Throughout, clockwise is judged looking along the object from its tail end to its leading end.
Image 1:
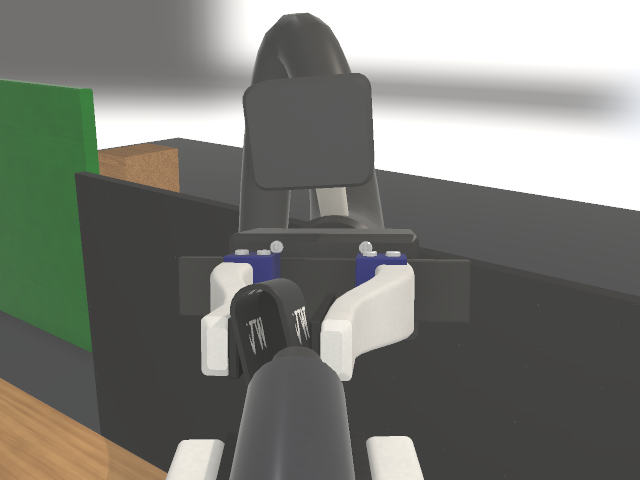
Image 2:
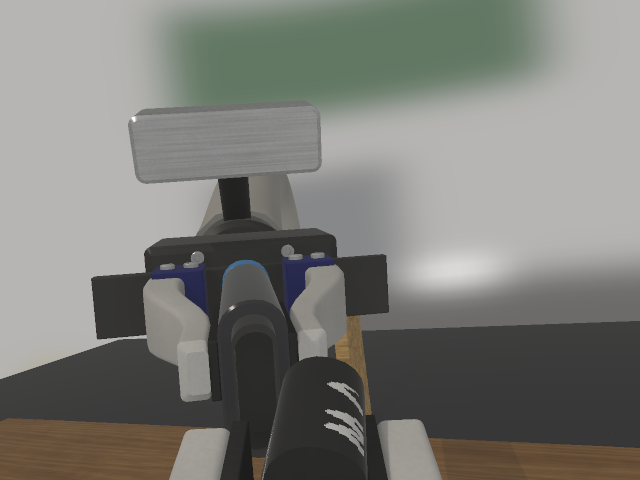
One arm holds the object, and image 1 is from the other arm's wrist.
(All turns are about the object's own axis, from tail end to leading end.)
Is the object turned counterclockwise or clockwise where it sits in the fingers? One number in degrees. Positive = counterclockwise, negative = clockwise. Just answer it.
-14
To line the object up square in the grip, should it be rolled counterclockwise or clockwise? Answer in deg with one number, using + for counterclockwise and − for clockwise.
14
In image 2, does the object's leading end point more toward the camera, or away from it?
Away
